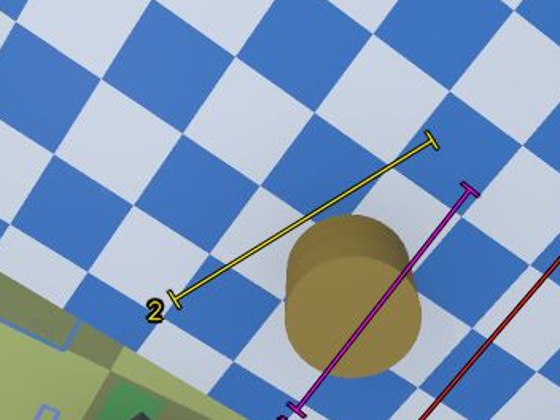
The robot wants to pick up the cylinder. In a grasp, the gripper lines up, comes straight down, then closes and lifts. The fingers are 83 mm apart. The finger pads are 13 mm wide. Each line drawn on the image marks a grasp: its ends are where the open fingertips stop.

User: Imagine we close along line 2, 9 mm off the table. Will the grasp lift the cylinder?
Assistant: No
